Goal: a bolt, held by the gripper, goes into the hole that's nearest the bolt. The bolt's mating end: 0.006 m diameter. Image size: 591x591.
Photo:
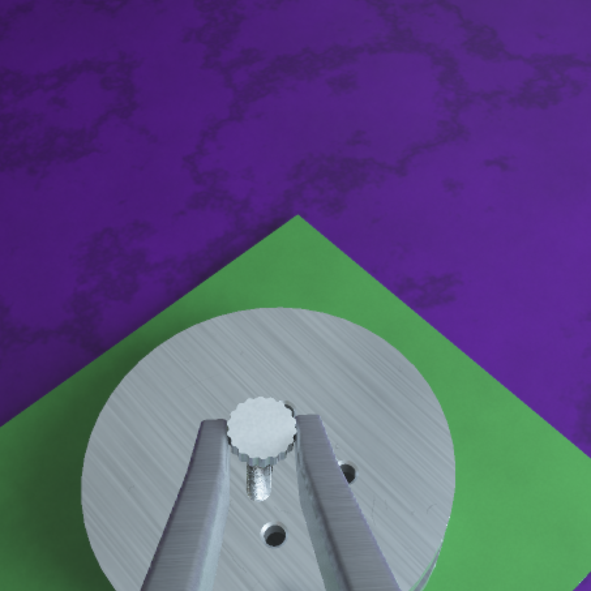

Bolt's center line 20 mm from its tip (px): (260, 456)
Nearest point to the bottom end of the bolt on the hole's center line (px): (259, 474)
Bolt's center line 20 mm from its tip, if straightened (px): (249, 456)
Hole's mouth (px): (274, 534)
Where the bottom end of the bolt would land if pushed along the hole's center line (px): (273, 548)

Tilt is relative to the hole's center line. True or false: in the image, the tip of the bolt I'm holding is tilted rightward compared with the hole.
False

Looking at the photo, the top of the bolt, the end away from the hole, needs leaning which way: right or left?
left

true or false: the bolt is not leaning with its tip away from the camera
false

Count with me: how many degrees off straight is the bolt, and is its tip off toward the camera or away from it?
2 degrees, away from the camera.
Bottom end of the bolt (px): (258, 490)

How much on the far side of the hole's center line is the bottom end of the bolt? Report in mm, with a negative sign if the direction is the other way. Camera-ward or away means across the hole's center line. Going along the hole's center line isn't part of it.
-3.9
